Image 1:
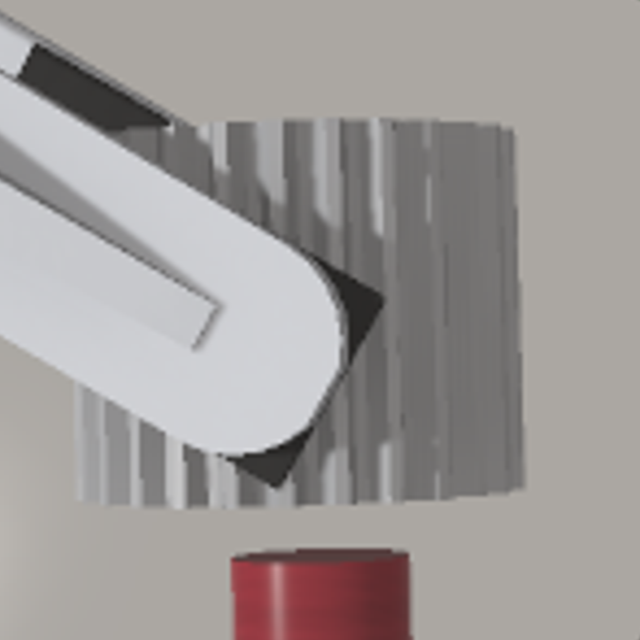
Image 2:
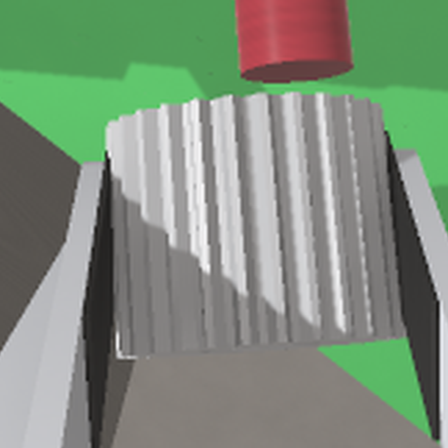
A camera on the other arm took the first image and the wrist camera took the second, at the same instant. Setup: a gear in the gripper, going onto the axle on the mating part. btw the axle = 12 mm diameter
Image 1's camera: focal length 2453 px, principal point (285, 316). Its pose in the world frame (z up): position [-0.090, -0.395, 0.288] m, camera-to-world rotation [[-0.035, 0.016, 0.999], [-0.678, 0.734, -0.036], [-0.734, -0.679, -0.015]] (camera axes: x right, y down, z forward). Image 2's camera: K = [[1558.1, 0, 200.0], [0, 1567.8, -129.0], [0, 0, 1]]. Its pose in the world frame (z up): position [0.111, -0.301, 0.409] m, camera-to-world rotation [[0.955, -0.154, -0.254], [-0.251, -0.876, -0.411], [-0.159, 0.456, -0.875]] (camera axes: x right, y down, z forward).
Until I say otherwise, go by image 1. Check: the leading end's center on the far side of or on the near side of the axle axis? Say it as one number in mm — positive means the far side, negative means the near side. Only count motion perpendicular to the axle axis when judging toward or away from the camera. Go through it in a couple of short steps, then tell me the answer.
Image 1: leading end at (301, 493), axle at (320, 555)
Image 2: leading end at (244, 119), axle at (296, 71)
Let g be the gap along the axis, d the offset away from image 1's camera, and s the offset to the right in image 1
s ≈ -1.2 mm
In image 1 it looks 4.1 mm out along the axis: 1.0 g + 0.08 d = 4.1
In image 2 it looks -6.0 mm across the axis (right is positive): 0.98 d + 0.17 s = -6.0
Solving: g = 4.6 mm, d = -5.9 mm
So: -5.9
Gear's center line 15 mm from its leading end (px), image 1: (294, 261)
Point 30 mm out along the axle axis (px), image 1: (307, 110)
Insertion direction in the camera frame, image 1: [0.03, 1.00, -0.01]
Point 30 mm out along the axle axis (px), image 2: (323, 369)
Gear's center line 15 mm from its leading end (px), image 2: (255, 266)
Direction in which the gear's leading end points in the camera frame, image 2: [-0.07, -0.95, 0.32]
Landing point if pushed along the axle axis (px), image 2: (240, 76)
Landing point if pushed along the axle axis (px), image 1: (303, 563)
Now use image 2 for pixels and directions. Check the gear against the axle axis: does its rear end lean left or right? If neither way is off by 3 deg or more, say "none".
none
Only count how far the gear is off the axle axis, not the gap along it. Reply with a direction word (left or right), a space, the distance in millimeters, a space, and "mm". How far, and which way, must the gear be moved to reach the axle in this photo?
right 6.0 mm
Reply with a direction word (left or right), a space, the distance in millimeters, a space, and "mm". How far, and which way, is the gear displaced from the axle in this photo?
left 6.0 mm
